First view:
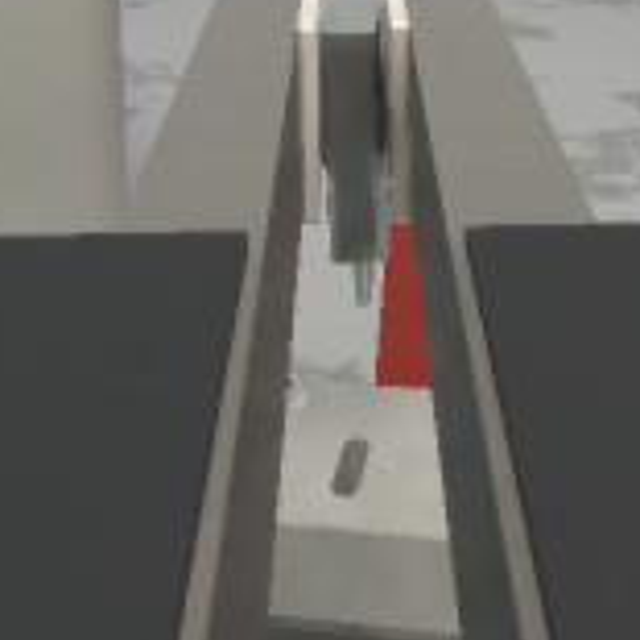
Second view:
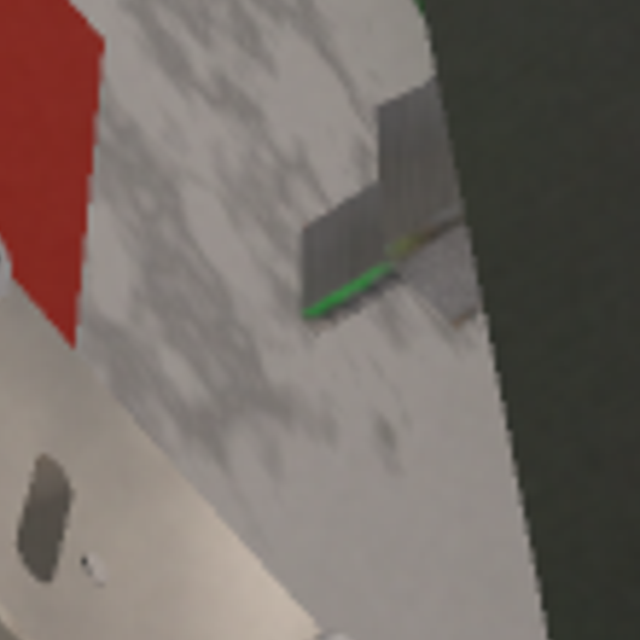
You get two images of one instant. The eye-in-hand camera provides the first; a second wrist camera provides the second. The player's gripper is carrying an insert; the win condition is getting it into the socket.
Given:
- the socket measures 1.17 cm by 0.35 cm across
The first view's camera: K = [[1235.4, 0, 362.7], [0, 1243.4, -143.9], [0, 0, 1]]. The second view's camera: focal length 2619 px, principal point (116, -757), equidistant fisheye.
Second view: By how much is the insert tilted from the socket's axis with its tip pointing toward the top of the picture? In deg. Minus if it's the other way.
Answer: -1

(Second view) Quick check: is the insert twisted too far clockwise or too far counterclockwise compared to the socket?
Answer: counterclockwise

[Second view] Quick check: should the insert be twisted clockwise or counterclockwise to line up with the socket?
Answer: clockwise

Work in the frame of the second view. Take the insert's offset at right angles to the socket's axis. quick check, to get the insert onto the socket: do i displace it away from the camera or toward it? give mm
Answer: toward the camera, 10.3 mm

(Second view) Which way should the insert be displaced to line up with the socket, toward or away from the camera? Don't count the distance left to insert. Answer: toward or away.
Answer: toward

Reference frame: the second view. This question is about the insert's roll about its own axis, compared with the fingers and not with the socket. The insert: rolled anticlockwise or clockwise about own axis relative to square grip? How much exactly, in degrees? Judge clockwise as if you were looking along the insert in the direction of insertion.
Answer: Clockwise, 4°

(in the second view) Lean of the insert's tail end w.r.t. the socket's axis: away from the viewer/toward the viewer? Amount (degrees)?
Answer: Toward, 2°
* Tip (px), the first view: (365, 288)
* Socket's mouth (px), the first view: (350, 466)
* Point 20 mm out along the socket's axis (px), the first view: (348, 313)
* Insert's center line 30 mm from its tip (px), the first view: (353, 67)
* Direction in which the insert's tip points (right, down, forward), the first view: [0.05, 0.99, 0.16]
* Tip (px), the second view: (309, 281)
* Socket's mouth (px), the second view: (45, 517)
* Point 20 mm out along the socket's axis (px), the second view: (333, 355)
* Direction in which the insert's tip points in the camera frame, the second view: [-0.77, 0.61, 0.18]
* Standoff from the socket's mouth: 17.7 mm
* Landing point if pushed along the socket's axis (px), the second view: (71, 419)
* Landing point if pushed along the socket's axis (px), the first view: (367, 414)
